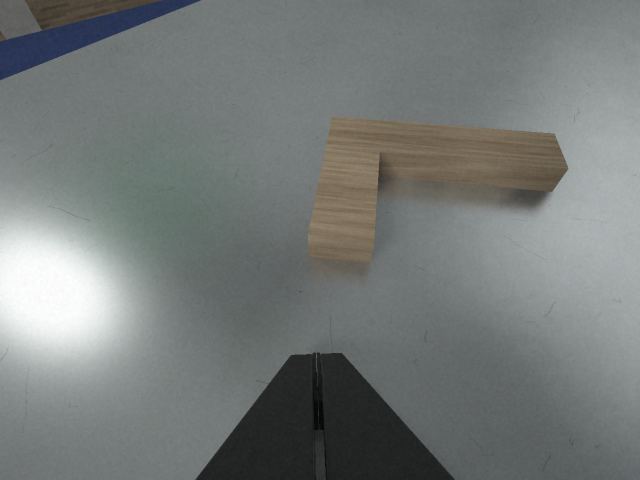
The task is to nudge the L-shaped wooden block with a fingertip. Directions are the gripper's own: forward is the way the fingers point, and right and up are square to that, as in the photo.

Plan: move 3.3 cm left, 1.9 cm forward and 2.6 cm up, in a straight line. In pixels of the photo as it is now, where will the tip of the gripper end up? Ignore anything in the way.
(219, 272)

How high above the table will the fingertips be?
1.5 cm

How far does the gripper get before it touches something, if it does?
All the way

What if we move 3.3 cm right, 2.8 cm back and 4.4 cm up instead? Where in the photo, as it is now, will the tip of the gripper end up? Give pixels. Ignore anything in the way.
(467, 260)

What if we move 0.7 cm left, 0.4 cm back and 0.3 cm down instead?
(294, 382)
